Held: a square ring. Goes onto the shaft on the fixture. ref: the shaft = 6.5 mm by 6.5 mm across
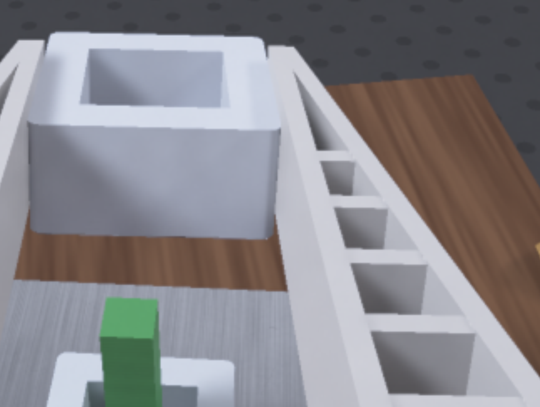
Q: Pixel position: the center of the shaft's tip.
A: [129, 317]

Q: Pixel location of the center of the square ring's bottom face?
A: [153, 179]

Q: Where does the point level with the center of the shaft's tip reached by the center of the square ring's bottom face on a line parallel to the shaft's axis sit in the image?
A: [158, 308]

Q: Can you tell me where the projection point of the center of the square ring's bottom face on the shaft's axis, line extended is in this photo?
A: [120, 187]

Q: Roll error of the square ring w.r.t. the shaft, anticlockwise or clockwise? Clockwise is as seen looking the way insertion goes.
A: anticlockwise

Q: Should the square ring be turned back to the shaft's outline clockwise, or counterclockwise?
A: clockwise

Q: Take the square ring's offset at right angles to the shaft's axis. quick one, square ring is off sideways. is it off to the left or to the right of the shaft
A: to the right

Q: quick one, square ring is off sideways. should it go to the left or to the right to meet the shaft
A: to the left

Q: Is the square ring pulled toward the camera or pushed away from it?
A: pushed

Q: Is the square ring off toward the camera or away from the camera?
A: away from the camera

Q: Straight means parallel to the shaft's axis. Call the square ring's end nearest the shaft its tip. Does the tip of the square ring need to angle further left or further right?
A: Further right

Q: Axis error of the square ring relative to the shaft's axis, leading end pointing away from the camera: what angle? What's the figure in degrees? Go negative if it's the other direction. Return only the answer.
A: -11

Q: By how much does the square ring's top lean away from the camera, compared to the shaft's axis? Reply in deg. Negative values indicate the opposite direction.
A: +11

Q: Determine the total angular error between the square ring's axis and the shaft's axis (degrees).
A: 11°
